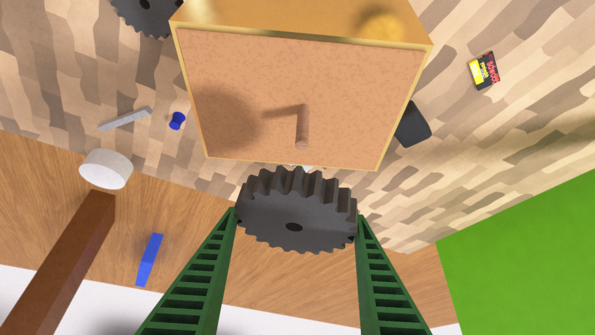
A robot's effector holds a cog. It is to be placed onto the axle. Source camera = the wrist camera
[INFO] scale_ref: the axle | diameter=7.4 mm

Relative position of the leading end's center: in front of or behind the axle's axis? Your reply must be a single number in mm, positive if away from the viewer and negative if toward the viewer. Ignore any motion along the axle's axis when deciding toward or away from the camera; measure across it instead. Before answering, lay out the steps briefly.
Leading end at x=298, y=204, axle at x=301, y=145
Gap along the axis ≈ 38.4 mm
Pushed straight on, it lands at x=301, y=145
Its miss has a component of 0.0 px away from the viewer
Scale that way ≈ 1.28 px/mm
Offset = 0.0 / 1.28 = 0.0 mm
=> 0.0
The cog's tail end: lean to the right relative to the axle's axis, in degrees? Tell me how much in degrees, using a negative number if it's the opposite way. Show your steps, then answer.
Leading end at x=298, y=204
10 mm back along its center line: x=294, y=223
If it were straight, that would be at x=297, y=223
The difference has a component of 2.5 px to the left
At about 2.26 px/mm, that's 2.5 / 2.26 = 1.1 mm
Its tail end leans asin(1.1 / 10) = 6° that way, so its leading end points to the right
=> -6
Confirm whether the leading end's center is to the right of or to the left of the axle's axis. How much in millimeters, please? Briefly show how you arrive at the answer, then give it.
Leading end at x=298, y=204, axle at x=301, y=145
Gap along the axis ≈ 38.4 mm
Pushed straight on, it lands at x=301, y=145
Its miss has a component of 0.1 px to the left
Scale that way ≈ 1.8 px/mm
Offset = 0.1 / 1.8 = 0.1 mm
=> Left, 0.1 mm
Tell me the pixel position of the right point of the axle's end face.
x=308, y=146
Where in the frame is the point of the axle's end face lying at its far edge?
x=301, y=150
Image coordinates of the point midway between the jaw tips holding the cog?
x=295, y=216
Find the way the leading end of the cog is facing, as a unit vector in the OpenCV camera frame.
[0.16, -0.75, 0.64]
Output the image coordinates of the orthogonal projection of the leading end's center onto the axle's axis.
x=298, y=204
